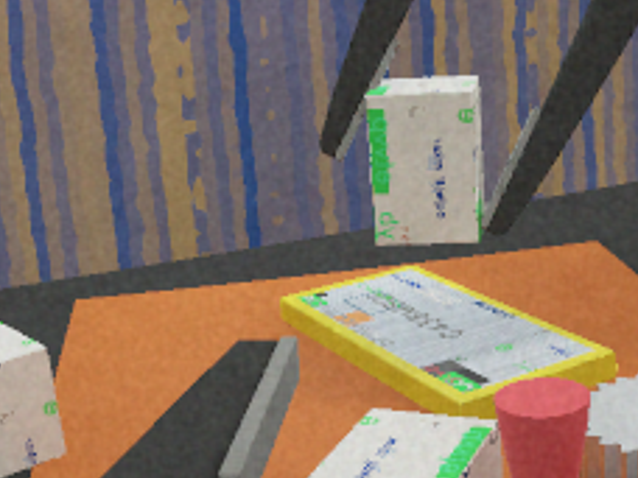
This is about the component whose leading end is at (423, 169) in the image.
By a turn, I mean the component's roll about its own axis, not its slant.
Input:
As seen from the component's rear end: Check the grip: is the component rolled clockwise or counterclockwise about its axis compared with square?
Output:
Clockwise
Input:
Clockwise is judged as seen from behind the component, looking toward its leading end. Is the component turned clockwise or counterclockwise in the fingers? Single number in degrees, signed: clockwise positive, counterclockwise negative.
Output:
+28
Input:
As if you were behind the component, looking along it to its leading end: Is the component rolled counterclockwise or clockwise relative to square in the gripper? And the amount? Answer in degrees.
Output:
28° clockwise
